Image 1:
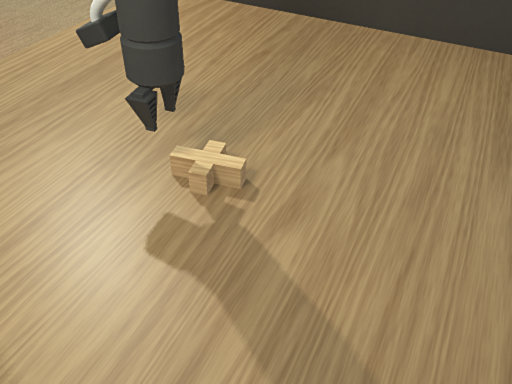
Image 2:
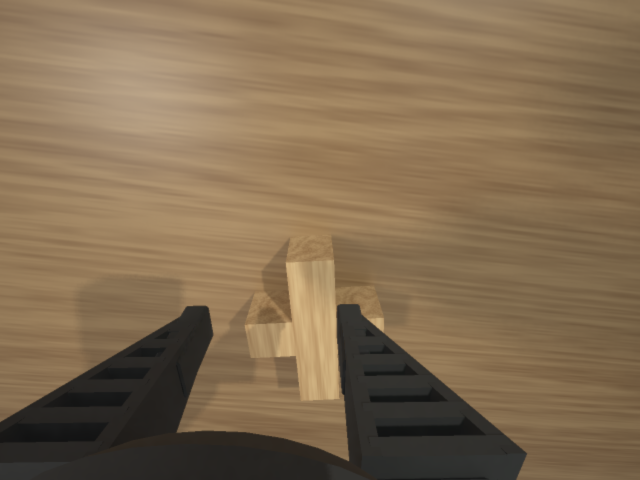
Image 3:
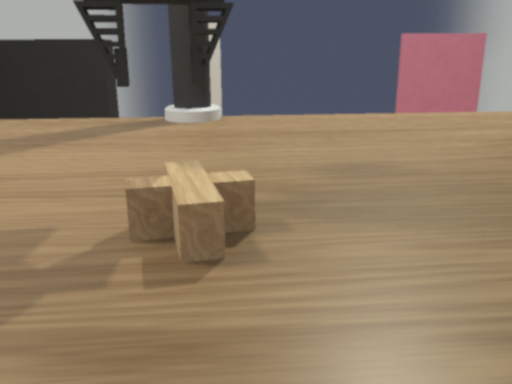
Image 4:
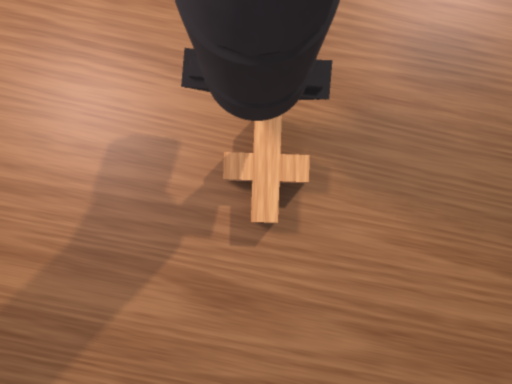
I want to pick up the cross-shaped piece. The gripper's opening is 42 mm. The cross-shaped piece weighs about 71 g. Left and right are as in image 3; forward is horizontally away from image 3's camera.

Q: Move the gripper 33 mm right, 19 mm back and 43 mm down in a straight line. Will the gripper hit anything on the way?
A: No
